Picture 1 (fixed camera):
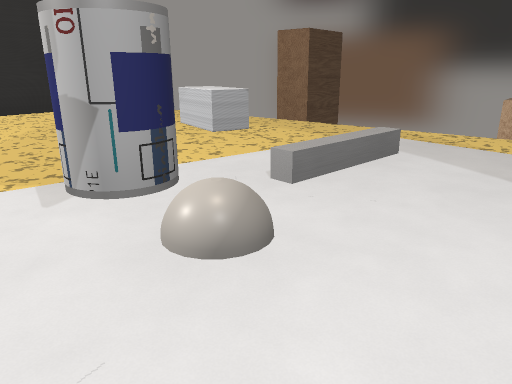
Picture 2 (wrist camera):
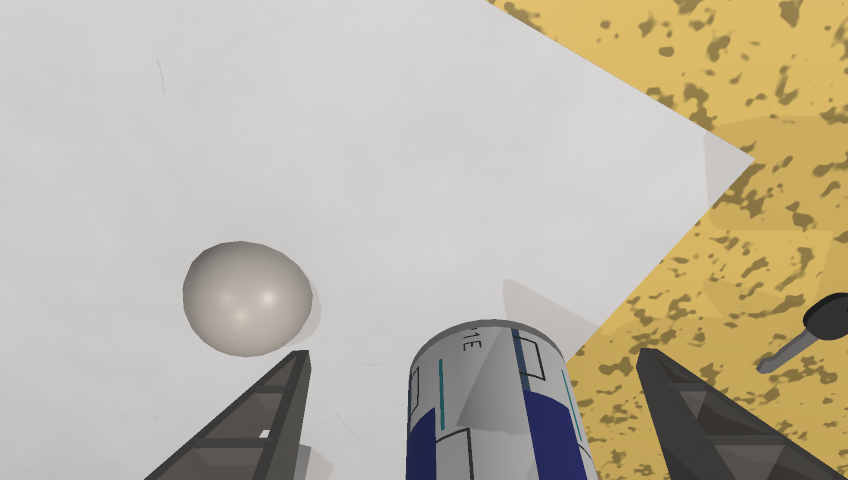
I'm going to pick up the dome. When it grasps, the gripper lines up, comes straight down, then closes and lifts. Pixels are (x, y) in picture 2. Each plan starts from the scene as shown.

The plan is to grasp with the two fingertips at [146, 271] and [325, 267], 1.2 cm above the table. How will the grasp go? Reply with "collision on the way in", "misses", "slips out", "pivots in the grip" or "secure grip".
slips out

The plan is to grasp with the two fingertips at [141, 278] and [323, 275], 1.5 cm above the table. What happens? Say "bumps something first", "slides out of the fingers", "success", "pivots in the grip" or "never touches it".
slides out of the fingers
